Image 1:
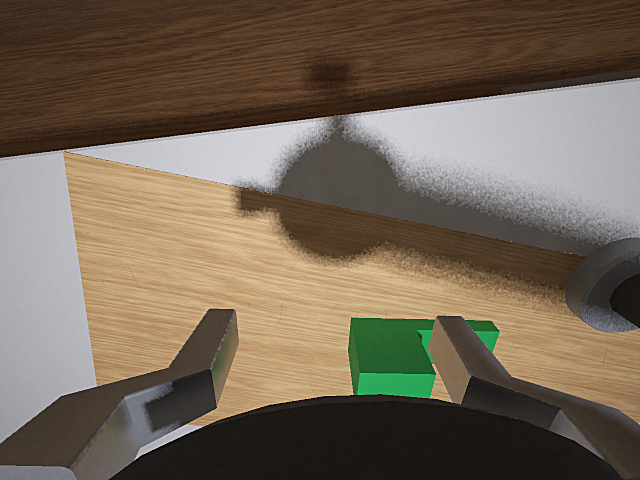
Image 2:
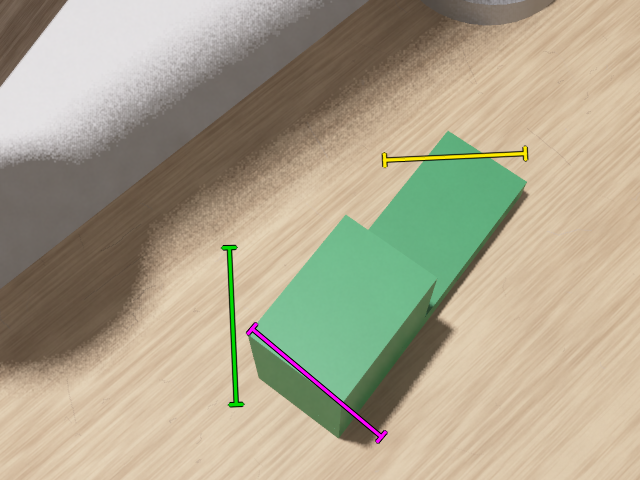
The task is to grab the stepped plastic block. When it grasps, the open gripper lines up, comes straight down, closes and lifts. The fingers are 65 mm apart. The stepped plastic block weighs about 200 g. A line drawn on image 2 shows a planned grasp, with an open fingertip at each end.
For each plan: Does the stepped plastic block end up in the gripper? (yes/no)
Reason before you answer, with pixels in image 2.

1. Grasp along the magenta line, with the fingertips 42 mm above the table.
Open fingertips: [252, 328] and [381, 436]
Way in: clear.
The fingers overlap it by 24 mm from their tips.
Width at the pads: 43 mm
Once gripped, the pads press on it head-on.
Weight: about 200 g
Center of mass: [366, 304], 43 mm horizontally from the middle of where it's gripped
The pads can hold that.
Answer: yes
